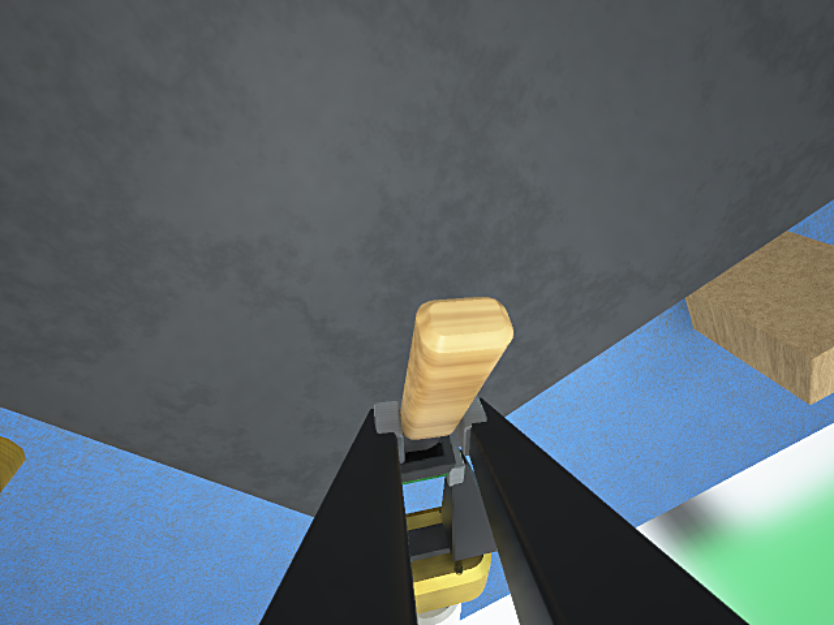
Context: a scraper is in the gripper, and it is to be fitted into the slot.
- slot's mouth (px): (421, 452)
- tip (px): (416, 450)
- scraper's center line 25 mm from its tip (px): (423, 431)
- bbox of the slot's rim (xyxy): [399, 441, 444, 462]
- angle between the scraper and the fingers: 60°

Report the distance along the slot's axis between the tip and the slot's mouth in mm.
Unclear when looking along the axis: probably 0 to 12 mm. A side view would help.
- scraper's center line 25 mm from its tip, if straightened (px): (420, 432)
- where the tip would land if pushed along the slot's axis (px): (415, 453)

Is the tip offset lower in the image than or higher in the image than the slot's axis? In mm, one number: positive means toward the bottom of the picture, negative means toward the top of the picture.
+0.5

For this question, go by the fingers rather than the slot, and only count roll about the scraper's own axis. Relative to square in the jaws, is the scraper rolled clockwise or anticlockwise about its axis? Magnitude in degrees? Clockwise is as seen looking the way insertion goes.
2° anticlockwise

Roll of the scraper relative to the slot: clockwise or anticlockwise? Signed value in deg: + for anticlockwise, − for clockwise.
-2

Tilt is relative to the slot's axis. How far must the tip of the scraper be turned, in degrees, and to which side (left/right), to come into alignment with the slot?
2 degrees, right

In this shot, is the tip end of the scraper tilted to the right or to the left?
It's tilted to the left.

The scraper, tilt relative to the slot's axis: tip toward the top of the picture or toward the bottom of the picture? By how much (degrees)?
1° down

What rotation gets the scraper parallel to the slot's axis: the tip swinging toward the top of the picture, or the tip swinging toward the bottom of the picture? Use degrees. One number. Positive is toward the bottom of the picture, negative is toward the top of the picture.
-1

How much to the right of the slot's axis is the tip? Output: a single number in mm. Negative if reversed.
-2.6
